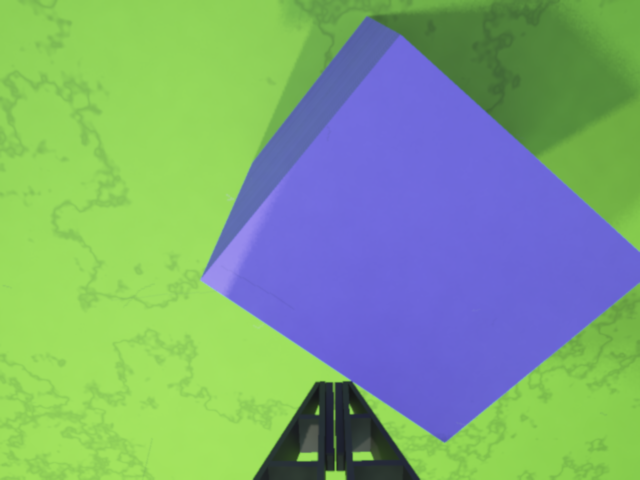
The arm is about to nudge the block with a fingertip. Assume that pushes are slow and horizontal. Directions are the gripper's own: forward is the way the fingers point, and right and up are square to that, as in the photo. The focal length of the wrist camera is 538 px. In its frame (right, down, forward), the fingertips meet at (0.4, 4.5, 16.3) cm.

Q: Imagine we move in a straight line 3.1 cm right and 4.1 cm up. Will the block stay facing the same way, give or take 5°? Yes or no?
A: No
